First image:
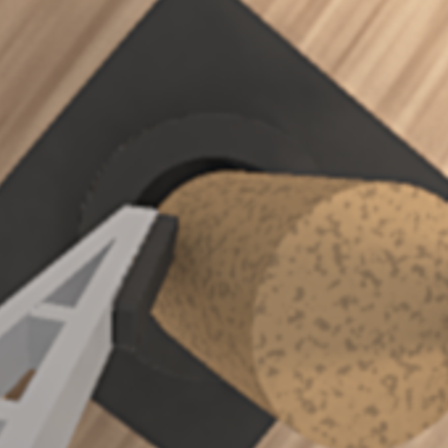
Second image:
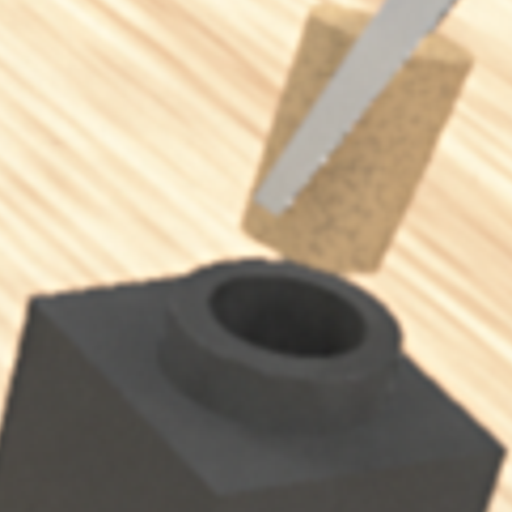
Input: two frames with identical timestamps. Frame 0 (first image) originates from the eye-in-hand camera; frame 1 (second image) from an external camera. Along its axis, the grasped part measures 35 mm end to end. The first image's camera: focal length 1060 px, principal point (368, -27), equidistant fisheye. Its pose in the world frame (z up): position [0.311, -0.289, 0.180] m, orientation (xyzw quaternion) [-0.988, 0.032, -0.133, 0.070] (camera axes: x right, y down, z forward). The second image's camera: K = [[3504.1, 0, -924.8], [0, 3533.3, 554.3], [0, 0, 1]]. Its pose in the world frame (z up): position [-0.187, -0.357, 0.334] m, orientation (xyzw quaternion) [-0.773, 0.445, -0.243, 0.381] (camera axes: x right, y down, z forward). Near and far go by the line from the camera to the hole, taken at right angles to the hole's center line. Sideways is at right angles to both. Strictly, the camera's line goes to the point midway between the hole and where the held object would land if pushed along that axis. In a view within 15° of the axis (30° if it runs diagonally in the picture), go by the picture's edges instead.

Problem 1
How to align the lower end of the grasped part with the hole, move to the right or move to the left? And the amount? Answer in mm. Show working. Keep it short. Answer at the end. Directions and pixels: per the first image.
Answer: Leading end at (227, 263), hole at (215, 249)
Gap along the axis ≈ 12.7 mm
Pushed straight in, it lands at (214, 251)
Its miss has a component of 0.5 px to the left
Scale that way ≈ 7.49 px/mm
Offset = 0.5 / 7.49 = 0.1 mm
Final answer: right, 0.1 mm
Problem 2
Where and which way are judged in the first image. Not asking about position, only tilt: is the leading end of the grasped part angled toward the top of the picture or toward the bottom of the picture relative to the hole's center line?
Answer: up
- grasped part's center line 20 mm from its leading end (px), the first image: (302, 292)
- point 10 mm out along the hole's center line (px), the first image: (224, 258)
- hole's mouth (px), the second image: (287, 315)
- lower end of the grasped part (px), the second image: (308, 247)
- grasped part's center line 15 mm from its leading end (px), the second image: (343, 158)
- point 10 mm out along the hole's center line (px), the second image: (303, 261)
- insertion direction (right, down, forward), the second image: [-0.04, 0.81, 0.59]
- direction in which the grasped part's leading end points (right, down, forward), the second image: [-0.22, 0.89, 0.40]
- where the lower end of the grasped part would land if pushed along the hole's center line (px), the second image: (289, 316)
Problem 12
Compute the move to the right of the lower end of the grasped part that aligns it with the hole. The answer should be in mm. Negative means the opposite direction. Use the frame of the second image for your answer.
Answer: -0.3
